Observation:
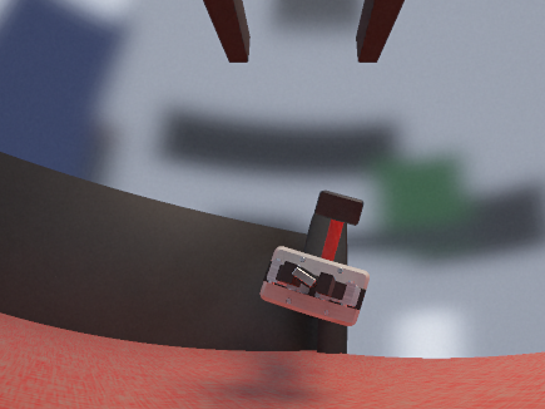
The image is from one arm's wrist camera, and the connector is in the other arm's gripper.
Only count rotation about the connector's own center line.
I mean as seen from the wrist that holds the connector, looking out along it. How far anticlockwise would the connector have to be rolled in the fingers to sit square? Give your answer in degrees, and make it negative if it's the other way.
-17
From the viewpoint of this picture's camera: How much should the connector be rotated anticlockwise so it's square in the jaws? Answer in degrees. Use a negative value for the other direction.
17
